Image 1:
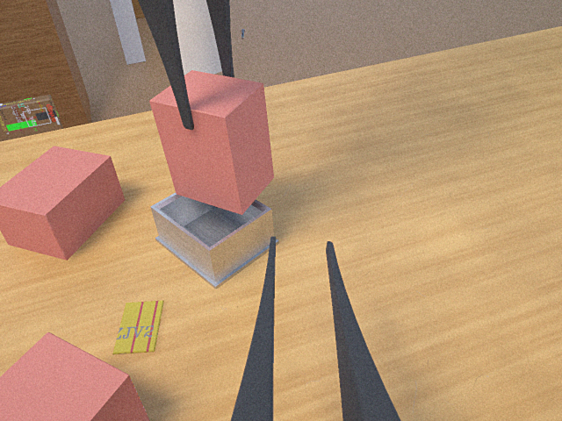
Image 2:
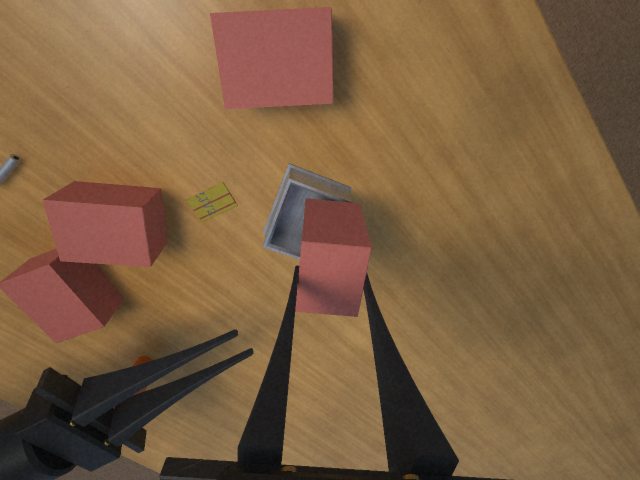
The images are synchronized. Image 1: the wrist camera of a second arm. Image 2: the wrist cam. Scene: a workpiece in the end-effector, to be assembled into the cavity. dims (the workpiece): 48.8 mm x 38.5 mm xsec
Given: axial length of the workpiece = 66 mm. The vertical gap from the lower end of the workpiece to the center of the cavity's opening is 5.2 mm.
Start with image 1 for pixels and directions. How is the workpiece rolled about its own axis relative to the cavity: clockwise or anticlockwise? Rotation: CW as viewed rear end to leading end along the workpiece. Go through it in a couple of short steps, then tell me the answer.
Across its leading end, its midline runs from [195, 177] to [258, 195]
Matched to the cavity, that would run from [202, 172] to [251, 202]
So it's rolled about 16° anticlockwise
So: anticlockwise

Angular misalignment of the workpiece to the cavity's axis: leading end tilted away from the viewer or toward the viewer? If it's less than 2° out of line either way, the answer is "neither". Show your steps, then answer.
Leading end at [225, 186]
50 mm back along its center line: [211, 116]
If it were straight, that would be at [214, 115]
The difference has a component of 0.9 px toward the viewer
At about 0.85 px/mm, that's 0.9 / 0.85 = 1.1 mm
Its rear end leans asin(1.1 / 50) = 1° that way, so its leading end points away from the viewer
So: neither

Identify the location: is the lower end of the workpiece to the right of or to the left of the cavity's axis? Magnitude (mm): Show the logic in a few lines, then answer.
Leading end at [225, 186], cavity at [210, 207]
Gap along the axis ≈ 5.2 mm
Pushed straight in, it lands at [226, 193]
Its miss has a component of 18.8 px to the right
Scale that way ≈ 1.61 px/mm
Offset = 18.8 / 1.61 = 11.7 mm
So: 11.7 mm right

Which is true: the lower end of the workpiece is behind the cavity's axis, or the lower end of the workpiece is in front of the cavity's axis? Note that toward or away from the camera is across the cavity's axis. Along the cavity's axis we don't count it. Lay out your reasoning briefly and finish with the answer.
Image 1: leading end at [225, 186], cavity at [210, 207]
Image 2: leading end at [328, 231], cavity at [306, 225]
Let g be the gap along the axis, d the offset away from image 1's camera, and s the offset to the right in image 1
s ≈ 11.6 mm
In image 1 it looks 11.5 mm out along the axis: 0.78 g + 0.62 d - 0.02 s = 11.5
In image 2 it looks 4.7 mm out along the axis: 0.44 g - 0.51 d + 0.74 s = 4.7
Solving: g = 5.3 mm, d = 12.2 mm
So: behind

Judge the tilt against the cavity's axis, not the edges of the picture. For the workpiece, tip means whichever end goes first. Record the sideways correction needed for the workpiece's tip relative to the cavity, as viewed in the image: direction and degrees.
Left, 2°
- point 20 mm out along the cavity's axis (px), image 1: [205, 181]
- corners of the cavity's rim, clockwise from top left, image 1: [159, 206], [210, 177], [262, 209], [210, 243]
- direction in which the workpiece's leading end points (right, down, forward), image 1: [0.08, 0.75, 0.66]
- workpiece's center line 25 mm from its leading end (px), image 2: [329, 247]
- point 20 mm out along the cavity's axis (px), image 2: [306, 237]
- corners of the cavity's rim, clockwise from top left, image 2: [292, 185], [344, 205], [318, 260], [269, 244]
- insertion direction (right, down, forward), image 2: [-0.03, -0.49, 0.87]
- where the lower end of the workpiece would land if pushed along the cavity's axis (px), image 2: [328, 228]

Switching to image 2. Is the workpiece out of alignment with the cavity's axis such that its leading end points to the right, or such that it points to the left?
right

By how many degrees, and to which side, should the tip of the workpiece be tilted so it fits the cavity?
2° to the left
